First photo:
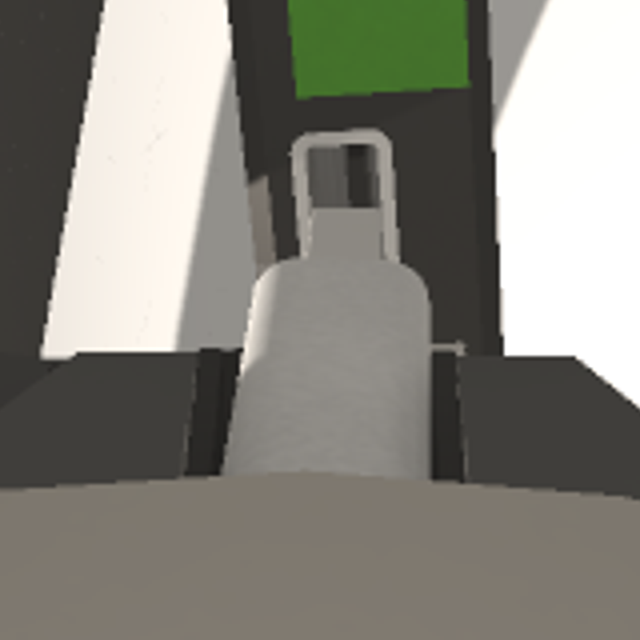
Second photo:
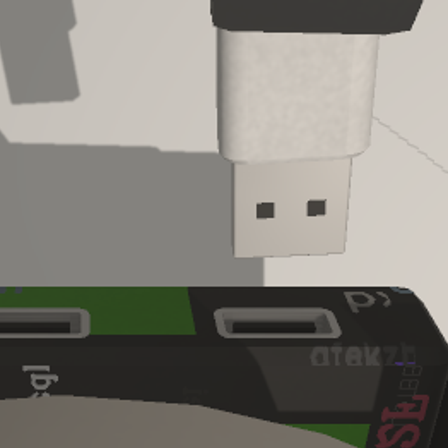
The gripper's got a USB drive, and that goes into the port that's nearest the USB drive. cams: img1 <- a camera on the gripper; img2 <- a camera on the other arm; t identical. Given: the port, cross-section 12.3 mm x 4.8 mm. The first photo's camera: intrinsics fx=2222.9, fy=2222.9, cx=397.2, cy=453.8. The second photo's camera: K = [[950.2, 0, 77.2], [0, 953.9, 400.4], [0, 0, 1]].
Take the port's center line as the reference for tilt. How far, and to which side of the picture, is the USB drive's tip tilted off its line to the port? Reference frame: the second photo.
5° to the right
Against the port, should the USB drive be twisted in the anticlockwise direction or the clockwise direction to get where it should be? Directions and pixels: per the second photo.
anticlockwise
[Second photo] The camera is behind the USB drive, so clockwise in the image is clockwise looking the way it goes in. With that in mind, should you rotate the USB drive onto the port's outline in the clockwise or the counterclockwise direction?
Rotate it in the counterclockwise direction.
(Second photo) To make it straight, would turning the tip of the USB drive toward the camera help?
Yes
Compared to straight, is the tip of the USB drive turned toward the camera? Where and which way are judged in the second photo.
No
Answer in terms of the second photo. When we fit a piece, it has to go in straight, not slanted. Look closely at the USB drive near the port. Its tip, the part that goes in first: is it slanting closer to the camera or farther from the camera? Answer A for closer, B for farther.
B
